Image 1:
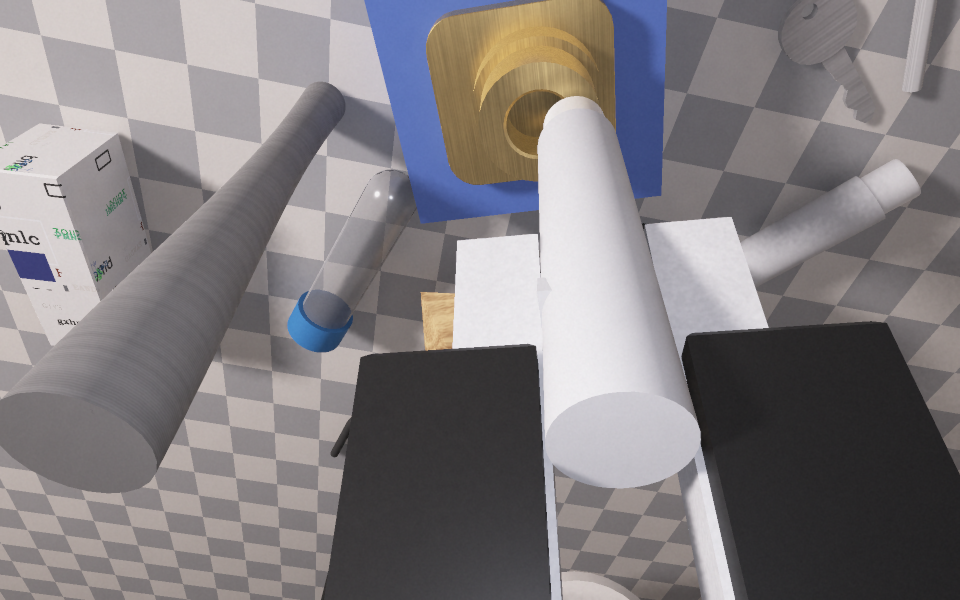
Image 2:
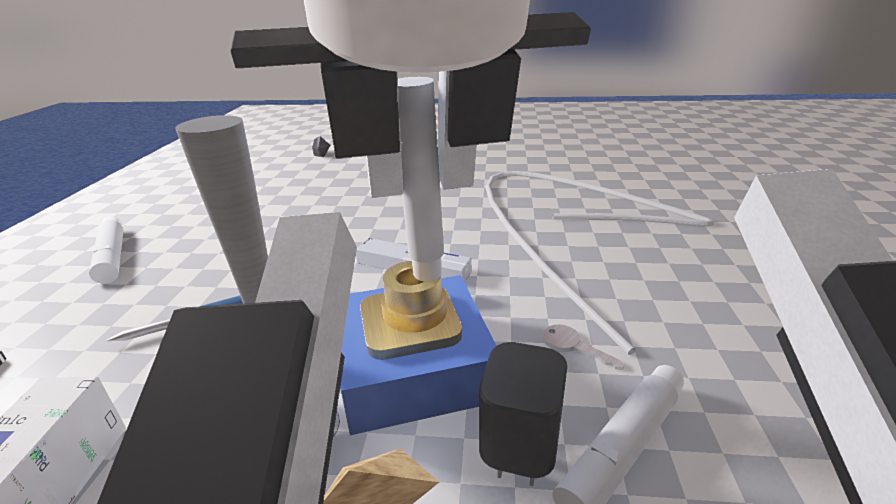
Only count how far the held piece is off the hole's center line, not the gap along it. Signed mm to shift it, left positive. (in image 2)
7 mm
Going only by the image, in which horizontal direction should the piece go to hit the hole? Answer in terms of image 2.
Leftward
